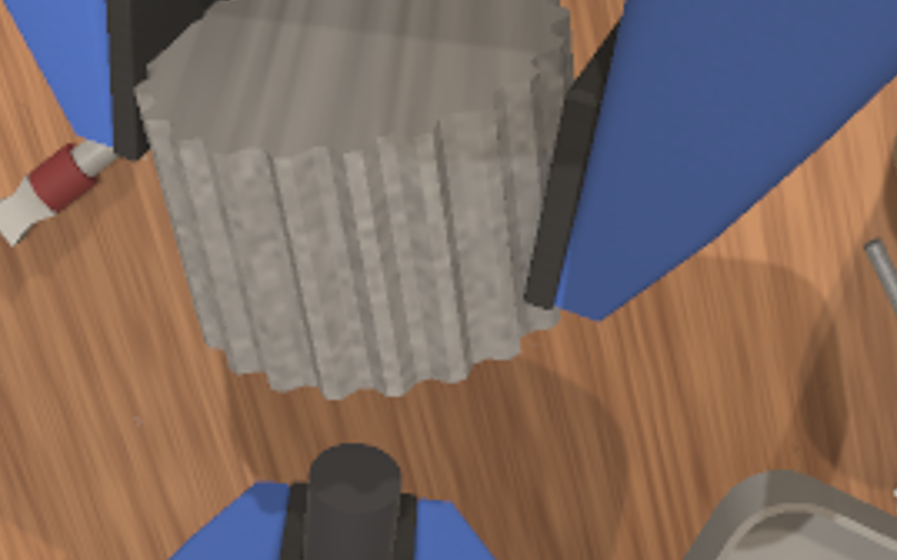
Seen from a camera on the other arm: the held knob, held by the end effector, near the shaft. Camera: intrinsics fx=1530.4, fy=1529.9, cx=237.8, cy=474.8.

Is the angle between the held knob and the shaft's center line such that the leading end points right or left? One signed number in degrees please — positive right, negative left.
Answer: 14
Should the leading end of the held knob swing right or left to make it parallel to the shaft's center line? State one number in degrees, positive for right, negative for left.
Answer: -14
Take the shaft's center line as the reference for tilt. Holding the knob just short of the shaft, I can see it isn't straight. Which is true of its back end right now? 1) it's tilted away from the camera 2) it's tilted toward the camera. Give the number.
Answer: 1
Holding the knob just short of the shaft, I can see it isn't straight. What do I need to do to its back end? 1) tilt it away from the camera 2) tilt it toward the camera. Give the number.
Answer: 2
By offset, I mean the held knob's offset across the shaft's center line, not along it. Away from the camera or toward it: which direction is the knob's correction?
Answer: Toward the camera.
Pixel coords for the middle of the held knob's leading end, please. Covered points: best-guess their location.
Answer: (387, 276)
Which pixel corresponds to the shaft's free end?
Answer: (355, 477)
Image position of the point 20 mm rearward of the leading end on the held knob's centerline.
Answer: (347, 47)
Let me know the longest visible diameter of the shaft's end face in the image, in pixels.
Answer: 94 px
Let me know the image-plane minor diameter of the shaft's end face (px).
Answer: 69 px
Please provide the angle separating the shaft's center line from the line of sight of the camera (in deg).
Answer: 42°
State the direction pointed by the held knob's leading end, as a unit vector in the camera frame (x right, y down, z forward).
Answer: [0.20, 0.74, 0.64]
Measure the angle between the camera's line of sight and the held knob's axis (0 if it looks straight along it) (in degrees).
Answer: 57°
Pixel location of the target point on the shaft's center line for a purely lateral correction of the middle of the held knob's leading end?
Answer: (376, 286)
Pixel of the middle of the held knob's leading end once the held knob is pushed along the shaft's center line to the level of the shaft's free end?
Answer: (365, 466)
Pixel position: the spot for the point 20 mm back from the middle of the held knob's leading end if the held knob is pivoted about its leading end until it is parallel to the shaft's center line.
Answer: (412, 61)
